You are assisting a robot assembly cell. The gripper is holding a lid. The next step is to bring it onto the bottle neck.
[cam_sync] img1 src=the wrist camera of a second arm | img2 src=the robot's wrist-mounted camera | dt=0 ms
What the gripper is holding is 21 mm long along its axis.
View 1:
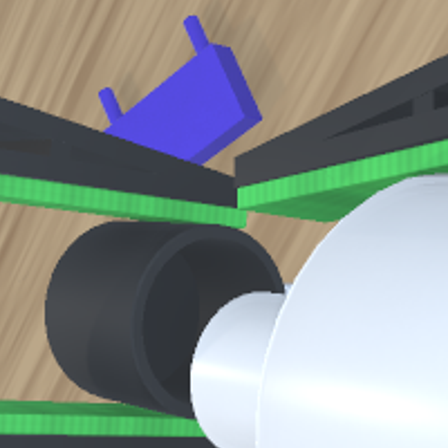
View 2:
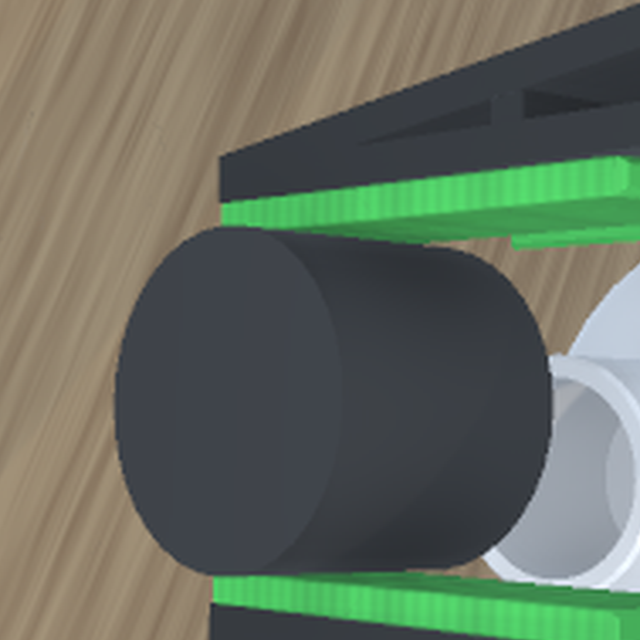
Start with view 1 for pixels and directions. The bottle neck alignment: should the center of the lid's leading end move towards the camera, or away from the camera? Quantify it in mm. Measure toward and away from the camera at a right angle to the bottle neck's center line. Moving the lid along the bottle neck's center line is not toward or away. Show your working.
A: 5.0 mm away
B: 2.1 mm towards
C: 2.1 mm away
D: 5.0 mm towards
View 1: leading end at (213, 324), bottle neck at (253, 375)
View 2: leading end at (430, 408), bottle neck at (551, 478)
Let g be the gap along the axis, d the offset away from view 1's camera, and s the offset downward in view 1
s ≈ -5.3 mm
In view 1 it looks 6.1 mm out along the axis: 0.66 g - 0.75 d - 0.02 s = 6.1
In view 2 it looks 9.0 mm out along the axis: 0.62 g + 0.78 d - 0.04 s = 9.0
Solving: g = 11.5 mm, d = 2.1 mm
=> B
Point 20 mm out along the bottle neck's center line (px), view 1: (153, 357)
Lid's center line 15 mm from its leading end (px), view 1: (147, 314)
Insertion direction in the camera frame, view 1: [0.63, 0.16, -0.76]
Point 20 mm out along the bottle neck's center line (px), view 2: (376, 477)
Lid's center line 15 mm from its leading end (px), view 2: (283, 403)
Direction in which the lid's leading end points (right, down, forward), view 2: [0.80, 0.02, 0.61]
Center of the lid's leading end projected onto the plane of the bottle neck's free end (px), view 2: (527, 412)
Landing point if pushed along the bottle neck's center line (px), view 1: (274, 332)
